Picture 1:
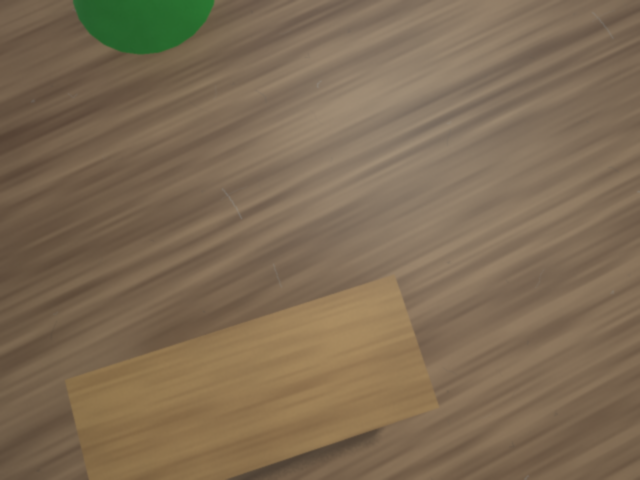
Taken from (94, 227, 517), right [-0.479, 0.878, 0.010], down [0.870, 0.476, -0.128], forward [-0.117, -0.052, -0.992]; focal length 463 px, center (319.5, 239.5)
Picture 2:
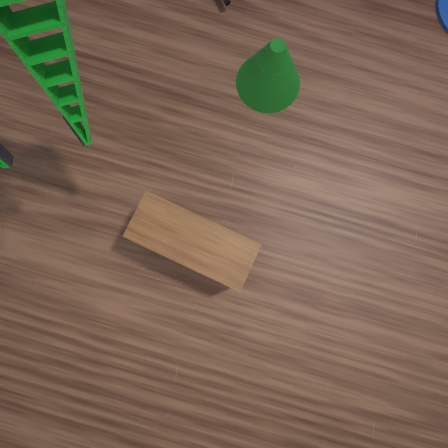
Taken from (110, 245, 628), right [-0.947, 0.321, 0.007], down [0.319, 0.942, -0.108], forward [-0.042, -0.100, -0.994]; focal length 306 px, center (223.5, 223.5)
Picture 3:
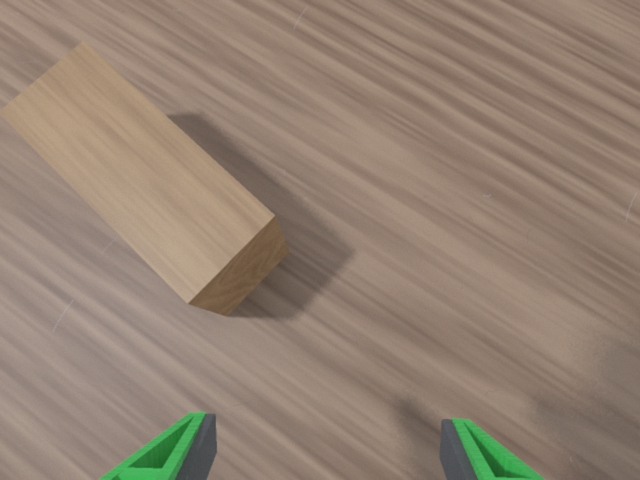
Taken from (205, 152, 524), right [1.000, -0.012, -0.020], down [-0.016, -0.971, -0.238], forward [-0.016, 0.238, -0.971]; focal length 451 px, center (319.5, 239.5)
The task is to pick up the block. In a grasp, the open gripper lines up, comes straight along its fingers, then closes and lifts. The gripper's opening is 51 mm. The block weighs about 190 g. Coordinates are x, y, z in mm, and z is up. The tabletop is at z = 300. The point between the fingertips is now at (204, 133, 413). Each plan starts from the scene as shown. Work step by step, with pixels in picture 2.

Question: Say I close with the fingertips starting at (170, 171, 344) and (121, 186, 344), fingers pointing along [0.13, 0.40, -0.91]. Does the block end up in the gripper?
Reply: Open fingertips: (135, 202) and (190, 201)
Their height above the table: 44 mm
Way in: clear.
The fingers overlap it by 20 mm from their tips.
They meet a corner or a slope.
That's too steep for friction to hold.
Answer: No

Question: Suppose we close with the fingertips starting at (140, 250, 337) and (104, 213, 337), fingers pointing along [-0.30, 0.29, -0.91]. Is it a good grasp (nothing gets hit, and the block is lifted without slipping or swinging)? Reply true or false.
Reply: Open fingertips: (193, 271) and (216, 223)
Their height above the table: 37 mm
Way in: clear.
The fingers overlap it by 32 mm from their tips.
Width at the pads: 44 mm
Once gripped, the pads press on it head-on.
Weight: about 190 g
Center of mass: (195, 242)
The pads can hold that.
Answer: true
